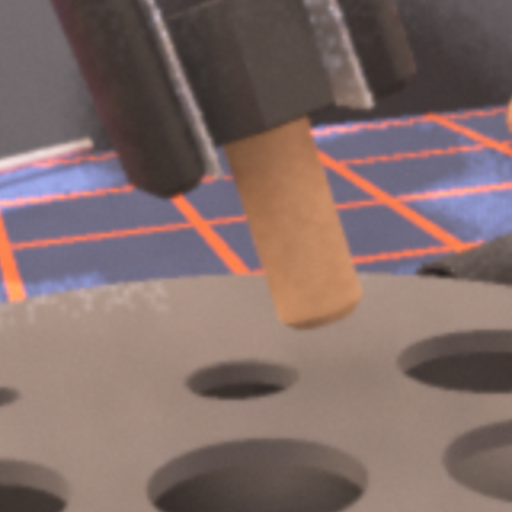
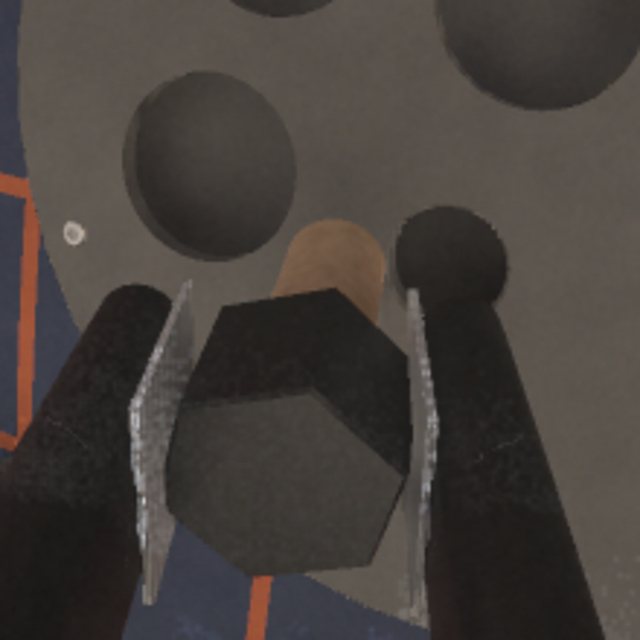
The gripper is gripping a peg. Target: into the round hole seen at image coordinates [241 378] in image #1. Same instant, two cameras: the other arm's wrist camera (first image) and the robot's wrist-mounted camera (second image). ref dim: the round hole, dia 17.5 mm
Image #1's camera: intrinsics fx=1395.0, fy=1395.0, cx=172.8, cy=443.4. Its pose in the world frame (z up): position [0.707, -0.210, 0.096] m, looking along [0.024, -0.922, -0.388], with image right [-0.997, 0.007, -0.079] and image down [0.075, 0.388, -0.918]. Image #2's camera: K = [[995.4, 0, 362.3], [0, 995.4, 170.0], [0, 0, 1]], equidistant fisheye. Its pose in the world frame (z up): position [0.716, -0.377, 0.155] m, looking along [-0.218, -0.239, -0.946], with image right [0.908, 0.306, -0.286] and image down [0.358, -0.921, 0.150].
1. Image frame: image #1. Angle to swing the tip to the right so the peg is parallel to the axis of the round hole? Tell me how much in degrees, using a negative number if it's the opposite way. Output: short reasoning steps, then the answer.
Tip at [324, 319]
30 mm back along its center line: [266, 136]
If it were straight, that would be at [317, 129]
The difference has a component of 51.1 px to the left
At about 6.61 px/mm, that's 51.1 / 6.61 = 7.7 mm
Its back end leans asin(7.7 / 30) = 15° that way, so its tip points to the right
Answer: -15
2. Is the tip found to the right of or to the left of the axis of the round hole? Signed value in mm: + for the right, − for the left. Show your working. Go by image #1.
Tip at [324, 319], round hole at [241, 378]
Gap along the axis ≈ 8.1 mm
Pushed straight in, it lands at [326, 367]
Its miss has a component of 85.5 px to the right
Scale that way ≈ 6.26 px/mm
Offset = 85.5 / 6.26 = 13.7 mm
Answer: 13.7
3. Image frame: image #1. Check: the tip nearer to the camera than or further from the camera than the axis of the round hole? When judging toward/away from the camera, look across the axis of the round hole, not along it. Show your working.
Image #1: tip at [324, 319], round hole at [241, 378]
Image #2: tip at [337, 258], round hole at [446, 266]
Let g be the gap along the axis, d the offset away from image #1's camera, and s the offset to the right in image #1
s ≈ 13.7 mm
In image #1 it looks 8.5 mm out along the axis: 0.94 g + 0.35 d - 0.01 s = 8.5
In image #2 it looks 9.0 mm out along the axis: 0.32 g + 0.91 d + 0.26 s = 9.0
Solving: g = 8.0 mm, d = 3.2 mm
Answer: further
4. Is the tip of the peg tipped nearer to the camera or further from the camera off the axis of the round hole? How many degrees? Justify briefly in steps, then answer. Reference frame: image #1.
If it were straight, the peg would be seen about 72° from end-on
It's seen about 79° from end-on
Its back end leans 79 - 72 = 7° further from the camera, so its tip points nearer to the camera
Answer: nearer, 7 degrees
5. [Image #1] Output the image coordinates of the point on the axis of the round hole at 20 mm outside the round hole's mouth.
[233, 257]
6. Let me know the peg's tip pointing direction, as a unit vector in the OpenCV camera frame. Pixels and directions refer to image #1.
[0.33, 0.91, 0.24]
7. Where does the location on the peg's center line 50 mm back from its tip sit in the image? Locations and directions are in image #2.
[279, 485]
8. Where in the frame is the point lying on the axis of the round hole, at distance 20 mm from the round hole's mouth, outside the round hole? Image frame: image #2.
[413, 305]
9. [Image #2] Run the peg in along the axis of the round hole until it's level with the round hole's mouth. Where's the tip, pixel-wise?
[354, 245]
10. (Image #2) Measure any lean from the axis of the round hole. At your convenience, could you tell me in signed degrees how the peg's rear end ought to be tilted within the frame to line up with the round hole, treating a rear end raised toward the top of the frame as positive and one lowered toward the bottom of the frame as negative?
+12°
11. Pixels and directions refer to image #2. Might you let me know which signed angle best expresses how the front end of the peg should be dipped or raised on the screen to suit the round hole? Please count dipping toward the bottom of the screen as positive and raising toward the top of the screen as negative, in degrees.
+12°
